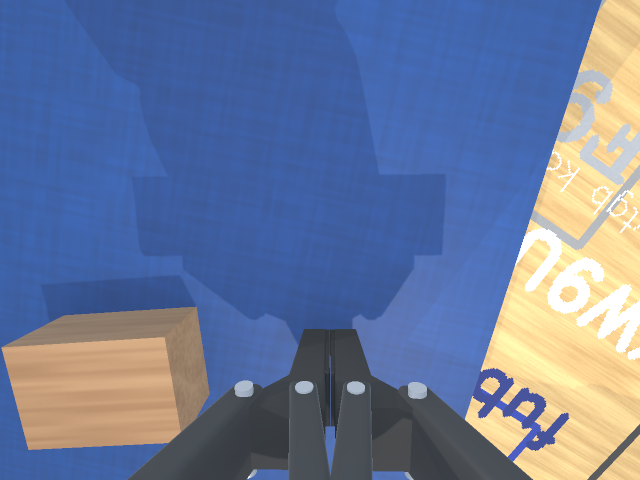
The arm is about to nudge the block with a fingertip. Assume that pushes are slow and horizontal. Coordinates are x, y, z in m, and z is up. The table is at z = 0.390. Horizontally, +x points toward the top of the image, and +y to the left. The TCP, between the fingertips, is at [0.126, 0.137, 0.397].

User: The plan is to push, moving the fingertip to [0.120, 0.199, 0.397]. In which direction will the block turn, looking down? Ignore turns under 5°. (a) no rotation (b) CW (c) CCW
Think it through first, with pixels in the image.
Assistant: The push goes from [329, 351] to [165, 362].
In the image, it goes mostly left.
The center of mass is at [118, 373]. Projected to the push's height, it's at [127, 364].
The push's line passes through the center of mass.
Pushing left, through the center of mass, slides it with almost no turn.
Answer: a
